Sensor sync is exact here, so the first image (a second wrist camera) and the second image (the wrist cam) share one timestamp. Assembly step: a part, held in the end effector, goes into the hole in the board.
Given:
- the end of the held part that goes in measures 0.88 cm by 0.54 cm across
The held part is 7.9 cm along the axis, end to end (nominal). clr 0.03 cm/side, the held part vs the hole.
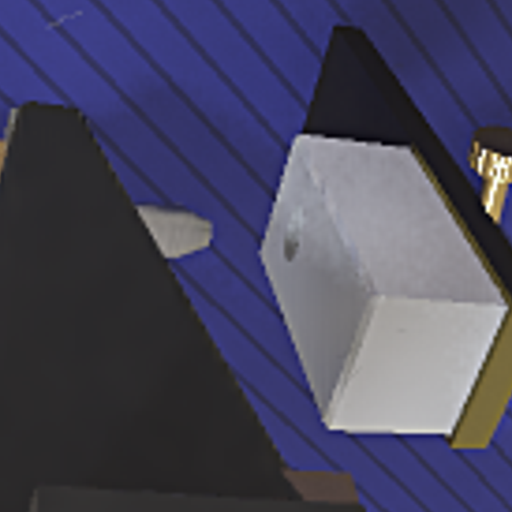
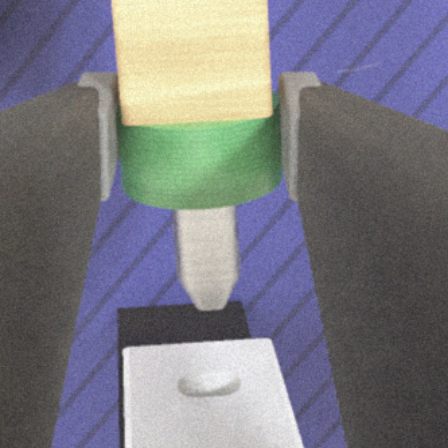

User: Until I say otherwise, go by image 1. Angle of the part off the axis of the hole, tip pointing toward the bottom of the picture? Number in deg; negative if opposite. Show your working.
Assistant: Tip at (208, 233)
10 mm back along its center line: (143, 229)
If it were straight, that would be at (144, 227)
The difference has a component of 2.1 px toward the bottom of the picture
At about 6.78 px/mm, that's 2.1 / 6.78 = 0.3 mm
Its rear end leans asin(0.3 / 10) = 2° that way, so its tip points toward the top of the picture
So: -2
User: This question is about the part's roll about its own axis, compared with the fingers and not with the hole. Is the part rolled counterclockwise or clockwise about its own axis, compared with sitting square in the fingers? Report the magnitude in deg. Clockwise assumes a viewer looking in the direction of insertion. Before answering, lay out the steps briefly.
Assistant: Across its tip, its midline runs from (206, 244) to (211, 223)
Square in the fingers, that would run from (206, 244) to (211, 223)
So it's rolled about 0°
So: 0°
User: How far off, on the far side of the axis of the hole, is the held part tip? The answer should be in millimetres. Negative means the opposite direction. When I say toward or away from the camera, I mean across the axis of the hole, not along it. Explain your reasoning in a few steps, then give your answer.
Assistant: Image 1: tip at (208, 233), hole at (293, 233)
Image 2: tip at (210, 305), hole at (209, 384)
Let g be the gap along the axis, d the offset away from image 1's camera, and s the offset downward in image 1
s ≈ 1.3 mm
In image 1 it looks 12.6 mm out along the axis: 0.94 g + 0.34 d = 12.6
In image 2 it looks 0.4 mm across the axis (right is positive): -0.6 d - 0.8 s = 0.4
Solving: g = 14.3 mm, d = -2.4 mm
So: -2.4
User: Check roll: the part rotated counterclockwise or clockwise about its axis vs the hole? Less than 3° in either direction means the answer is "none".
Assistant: clockwise
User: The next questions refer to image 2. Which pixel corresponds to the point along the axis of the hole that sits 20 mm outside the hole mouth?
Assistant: (206, 259)
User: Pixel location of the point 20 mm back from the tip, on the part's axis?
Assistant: (201, 170)
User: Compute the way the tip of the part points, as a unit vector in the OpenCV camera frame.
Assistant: [0.06, 0.97, 0.25]
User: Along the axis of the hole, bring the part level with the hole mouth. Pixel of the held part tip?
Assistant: (212, 395)
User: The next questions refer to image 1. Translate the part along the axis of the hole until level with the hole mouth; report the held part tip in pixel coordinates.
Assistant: (298, 242)
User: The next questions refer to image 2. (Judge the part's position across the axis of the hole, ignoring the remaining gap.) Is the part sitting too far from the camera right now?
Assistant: No
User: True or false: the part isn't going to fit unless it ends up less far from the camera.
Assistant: False
